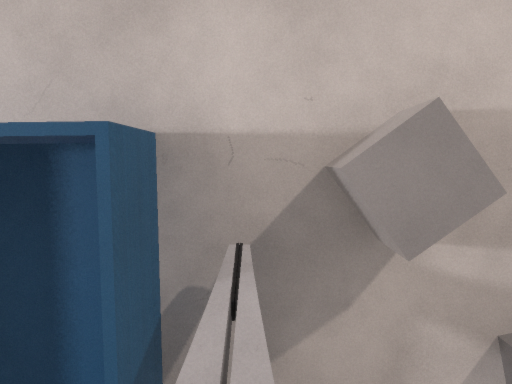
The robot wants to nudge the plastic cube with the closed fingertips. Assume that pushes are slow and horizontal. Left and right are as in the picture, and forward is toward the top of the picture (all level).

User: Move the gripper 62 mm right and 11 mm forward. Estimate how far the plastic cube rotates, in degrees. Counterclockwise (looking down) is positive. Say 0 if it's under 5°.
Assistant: 29

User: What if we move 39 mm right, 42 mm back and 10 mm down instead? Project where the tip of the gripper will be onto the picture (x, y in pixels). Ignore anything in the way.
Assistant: (337, 346)

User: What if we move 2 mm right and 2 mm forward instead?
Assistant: (245, 247)

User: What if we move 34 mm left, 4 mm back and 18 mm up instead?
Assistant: (138, 274)

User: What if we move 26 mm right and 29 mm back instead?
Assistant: (307, 327)
